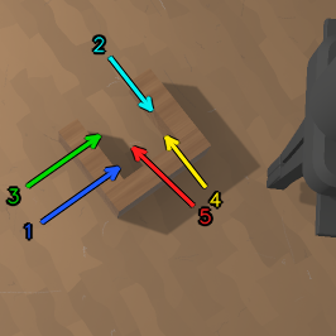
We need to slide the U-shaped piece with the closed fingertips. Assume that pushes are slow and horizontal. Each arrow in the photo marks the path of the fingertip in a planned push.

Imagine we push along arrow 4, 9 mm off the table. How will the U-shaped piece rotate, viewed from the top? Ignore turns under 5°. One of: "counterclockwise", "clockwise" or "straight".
counterclockwise

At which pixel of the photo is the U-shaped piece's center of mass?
(139, 150)

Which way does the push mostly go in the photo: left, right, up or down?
up
